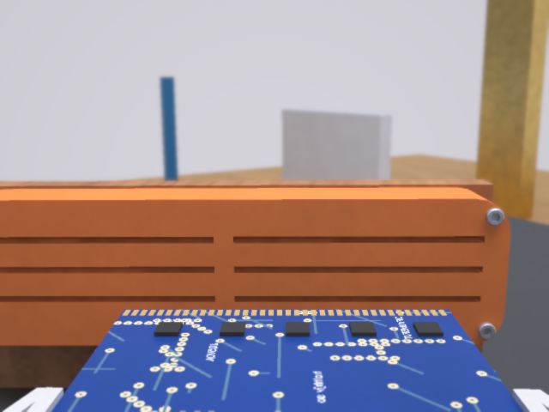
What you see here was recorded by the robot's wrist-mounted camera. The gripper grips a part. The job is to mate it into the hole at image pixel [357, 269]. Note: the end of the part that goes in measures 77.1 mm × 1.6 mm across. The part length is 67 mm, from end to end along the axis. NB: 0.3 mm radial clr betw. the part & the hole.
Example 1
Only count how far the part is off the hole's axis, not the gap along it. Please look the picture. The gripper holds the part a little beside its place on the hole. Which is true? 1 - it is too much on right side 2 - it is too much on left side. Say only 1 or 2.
2
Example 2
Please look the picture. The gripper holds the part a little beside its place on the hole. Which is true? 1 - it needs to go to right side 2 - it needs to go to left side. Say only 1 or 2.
1
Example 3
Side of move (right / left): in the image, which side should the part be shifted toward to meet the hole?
Right
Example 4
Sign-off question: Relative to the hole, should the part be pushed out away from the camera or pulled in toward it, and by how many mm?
Out away from the camera, 8.1 mm
